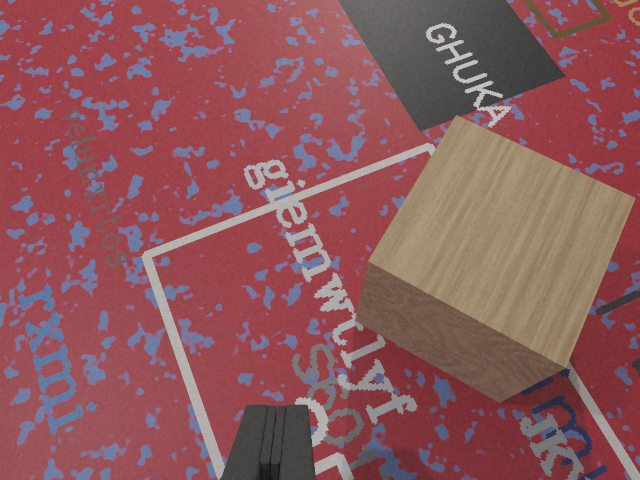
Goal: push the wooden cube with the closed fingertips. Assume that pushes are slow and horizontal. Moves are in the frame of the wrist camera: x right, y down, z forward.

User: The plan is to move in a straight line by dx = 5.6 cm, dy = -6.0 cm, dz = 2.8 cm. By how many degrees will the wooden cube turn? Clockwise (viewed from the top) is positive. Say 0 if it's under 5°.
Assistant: 29

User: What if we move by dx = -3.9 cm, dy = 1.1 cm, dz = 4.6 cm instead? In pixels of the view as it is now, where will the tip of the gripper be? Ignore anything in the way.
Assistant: (173, 417)

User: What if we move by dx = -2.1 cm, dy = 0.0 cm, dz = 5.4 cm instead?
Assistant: (230, 379)

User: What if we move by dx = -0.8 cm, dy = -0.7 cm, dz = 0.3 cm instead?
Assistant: (248, 402)

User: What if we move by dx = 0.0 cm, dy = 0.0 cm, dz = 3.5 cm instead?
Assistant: (285, 393)

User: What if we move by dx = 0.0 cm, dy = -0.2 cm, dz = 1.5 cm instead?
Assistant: (281, 405)

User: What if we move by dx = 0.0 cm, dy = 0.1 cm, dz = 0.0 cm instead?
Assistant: (277, 435)

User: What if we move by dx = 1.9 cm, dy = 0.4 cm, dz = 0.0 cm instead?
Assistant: (350, 446)
